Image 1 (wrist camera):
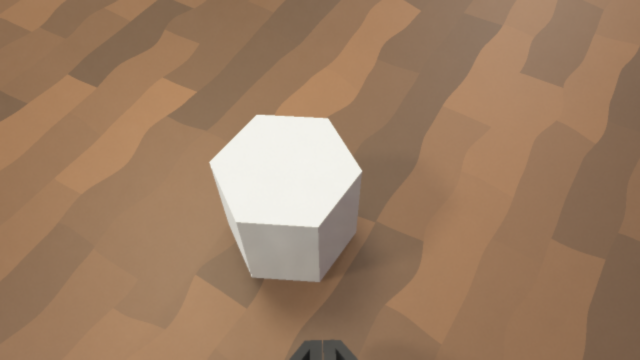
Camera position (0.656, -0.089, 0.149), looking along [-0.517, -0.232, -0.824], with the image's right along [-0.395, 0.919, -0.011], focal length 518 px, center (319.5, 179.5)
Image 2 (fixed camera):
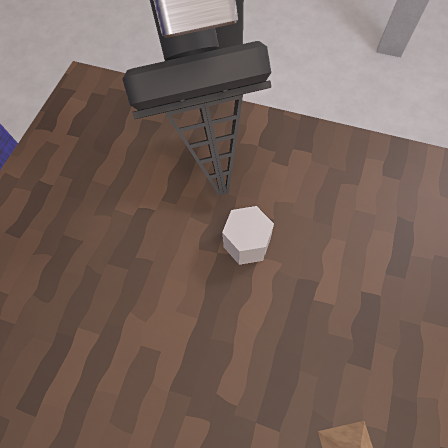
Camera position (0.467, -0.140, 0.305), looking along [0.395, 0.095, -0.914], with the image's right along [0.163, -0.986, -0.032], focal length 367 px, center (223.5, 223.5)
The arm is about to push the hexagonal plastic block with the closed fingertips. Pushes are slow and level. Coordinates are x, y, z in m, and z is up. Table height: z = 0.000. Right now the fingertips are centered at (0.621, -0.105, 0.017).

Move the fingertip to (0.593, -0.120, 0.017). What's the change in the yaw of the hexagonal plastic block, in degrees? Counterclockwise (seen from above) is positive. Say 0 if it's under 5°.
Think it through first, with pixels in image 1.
The push goes from (322, 348) to (315, 237).
In image 1, it goes mostly up.
The center of mass is at (288, 200).
The push's line passes right of the center of mass.
Pushing up, right of the center of mass, turns it counterclockwise.
Answer: 7

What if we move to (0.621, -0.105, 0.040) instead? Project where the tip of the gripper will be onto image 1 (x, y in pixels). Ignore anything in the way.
(322, 316)
